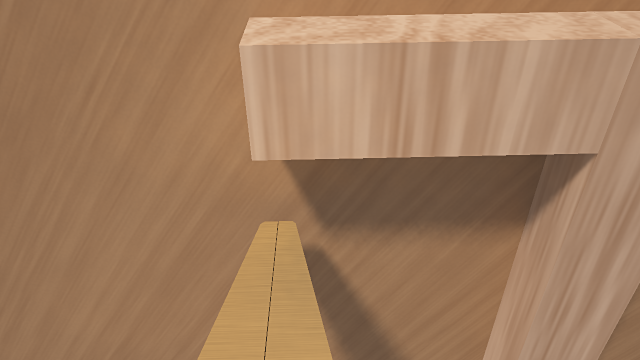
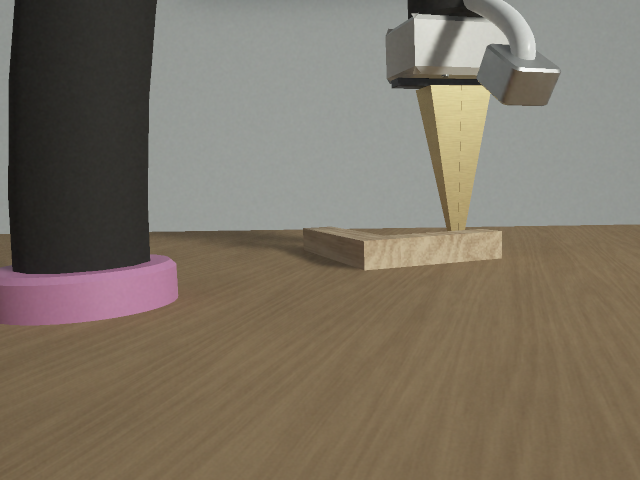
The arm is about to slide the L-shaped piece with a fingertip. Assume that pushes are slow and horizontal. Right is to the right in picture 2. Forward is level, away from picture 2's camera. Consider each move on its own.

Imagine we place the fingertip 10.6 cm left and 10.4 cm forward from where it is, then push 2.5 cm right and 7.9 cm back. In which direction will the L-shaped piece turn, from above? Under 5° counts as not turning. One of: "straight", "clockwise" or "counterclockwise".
straight

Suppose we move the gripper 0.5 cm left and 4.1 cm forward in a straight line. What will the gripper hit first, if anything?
Nothing

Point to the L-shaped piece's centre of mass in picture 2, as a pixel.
(377, 245)

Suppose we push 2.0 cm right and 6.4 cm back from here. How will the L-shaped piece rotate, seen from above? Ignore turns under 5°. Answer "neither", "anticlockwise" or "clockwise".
clockwise

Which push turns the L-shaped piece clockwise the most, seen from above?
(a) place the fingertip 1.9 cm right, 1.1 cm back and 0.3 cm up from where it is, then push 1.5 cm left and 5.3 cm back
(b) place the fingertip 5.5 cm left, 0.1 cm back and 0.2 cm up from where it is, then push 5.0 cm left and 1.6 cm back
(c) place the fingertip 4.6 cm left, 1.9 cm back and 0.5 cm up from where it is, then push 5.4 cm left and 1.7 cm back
(a)

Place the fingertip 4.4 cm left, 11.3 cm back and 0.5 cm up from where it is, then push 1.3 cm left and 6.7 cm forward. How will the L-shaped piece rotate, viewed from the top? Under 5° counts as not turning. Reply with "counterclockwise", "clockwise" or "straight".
straight

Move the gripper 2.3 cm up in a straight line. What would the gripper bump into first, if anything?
Nothing

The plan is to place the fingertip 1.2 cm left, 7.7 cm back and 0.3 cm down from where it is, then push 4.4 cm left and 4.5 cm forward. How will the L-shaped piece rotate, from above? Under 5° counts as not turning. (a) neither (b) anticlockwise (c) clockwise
a

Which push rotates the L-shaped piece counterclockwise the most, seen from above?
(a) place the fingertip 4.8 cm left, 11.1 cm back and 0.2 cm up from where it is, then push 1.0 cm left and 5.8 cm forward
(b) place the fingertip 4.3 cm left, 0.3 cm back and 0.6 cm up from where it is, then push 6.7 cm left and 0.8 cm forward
(b)

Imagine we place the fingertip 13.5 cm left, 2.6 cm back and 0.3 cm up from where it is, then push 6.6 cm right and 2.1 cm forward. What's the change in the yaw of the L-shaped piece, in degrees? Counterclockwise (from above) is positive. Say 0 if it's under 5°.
-16

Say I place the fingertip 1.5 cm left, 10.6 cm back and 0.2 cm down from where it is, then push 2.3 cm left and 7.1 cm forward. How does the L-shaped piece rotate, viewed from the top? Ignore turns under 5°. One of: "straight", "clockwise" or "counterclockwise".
counterclockwise

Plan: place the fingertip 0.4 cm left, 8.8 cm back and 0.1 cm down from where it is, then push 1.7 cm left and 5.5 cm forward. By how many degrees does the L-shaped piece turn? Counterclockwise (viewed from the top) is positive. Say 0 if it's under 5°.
12

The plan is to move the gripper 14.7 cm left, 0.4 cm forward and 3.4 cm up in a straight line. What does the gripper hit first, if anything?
Nothing

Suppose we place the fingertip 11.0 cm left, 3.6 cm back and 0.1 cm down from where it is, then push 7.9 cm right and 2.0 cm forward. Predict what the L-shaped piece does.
It slides along with almost no turn.

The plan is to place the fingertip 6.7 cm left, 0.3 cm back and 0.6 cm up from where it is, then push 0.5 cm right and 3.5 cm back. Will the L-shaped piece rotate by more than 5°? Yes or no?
No
